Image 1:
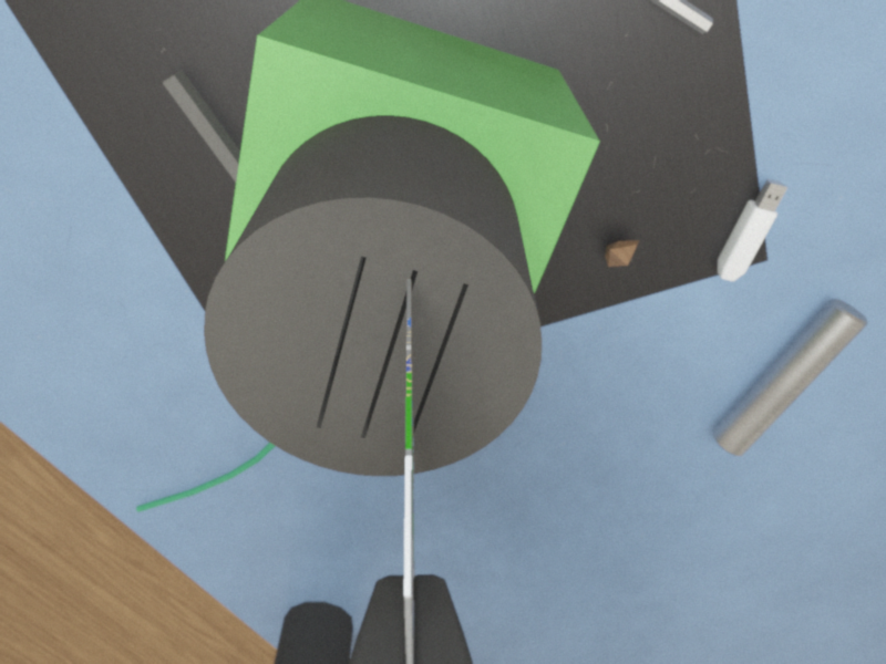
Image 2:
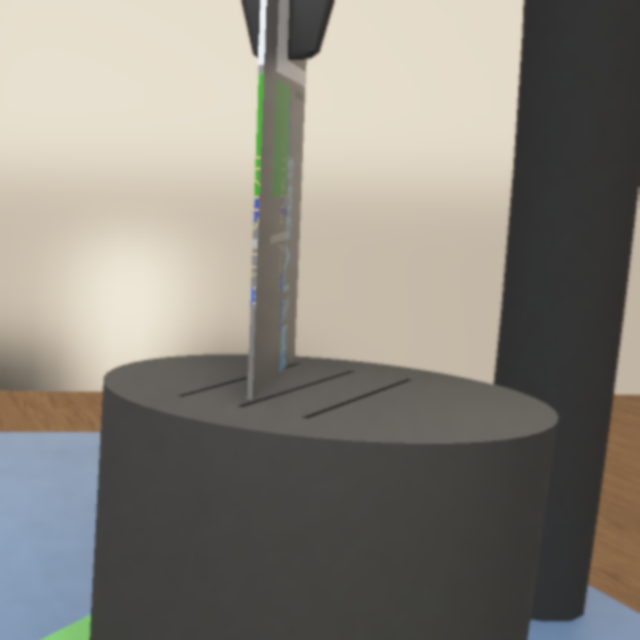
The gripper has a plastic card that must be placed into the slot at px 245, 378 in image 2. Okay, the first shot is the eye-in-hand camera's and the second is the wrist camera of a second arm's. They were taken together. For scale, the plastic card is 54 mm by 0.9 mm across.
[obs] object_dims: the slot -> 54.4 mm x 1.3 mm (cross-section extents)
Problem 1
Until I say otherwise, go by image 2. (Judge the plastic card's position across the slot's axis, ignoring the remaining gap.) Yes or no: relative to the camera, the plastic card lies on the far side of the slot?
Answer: No

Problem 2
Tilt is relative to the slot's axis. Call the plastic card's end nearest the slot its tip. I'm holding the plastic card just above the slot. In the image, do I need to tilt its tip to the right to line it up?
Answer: No

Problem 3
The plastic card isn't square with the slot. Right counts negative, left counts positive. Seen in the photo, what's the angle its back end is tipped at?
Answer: 3°

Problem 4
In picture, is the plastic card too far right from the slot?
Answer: Yes

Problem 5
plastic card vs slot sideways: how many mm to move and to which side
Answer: 5.6 mm, left

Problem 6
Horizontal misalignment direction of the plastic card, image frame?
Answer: right
